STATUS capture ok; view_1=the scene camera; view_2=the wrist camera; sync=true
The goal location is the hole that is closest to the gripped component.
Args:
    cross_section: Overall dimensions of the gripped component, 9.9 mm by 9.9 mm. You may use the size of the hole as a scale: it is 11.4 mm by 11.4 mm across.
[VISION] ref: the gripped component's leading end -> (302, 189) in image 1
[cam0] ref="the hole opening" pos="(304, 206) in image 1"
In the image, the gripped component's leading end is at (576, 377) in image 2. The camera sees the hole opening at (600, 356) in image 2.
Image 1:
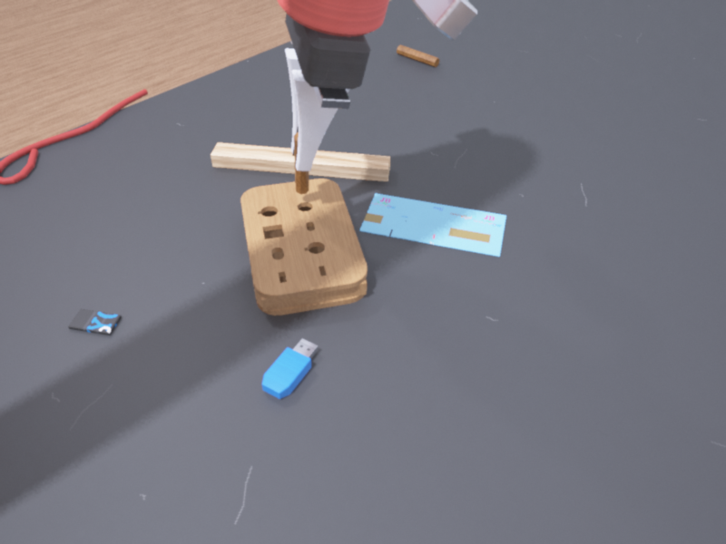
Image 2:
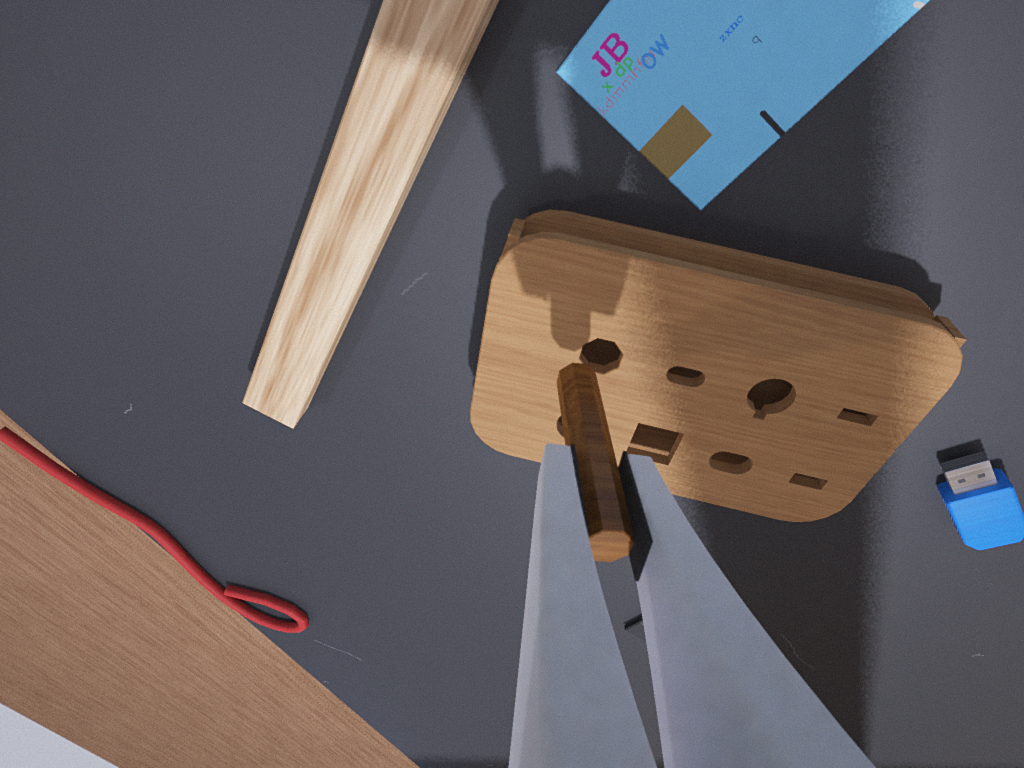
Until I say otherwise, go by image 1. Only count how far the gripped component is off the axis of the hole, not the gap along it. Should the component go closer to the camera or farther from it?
Closer

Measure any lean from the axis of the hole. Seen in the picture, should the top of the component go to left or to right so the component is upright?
left

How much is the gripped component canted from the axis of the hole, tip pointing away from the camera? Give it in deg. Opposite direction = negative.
11
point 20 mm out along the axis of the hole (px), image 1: (303, 185)
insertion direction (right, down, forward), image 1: [-0.01, 0.72, 0.70]
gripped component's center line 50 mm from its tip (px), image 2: (605, 535)
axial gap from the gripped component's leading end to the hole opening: 11.6 mm
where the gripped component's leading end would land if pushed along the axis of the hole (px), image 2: (579, 352)
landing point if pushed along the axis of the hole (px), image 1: (303, 201)

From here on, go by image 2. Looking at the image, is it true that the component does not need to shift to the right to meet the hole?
No

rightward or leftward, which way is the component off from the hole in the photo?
leftward
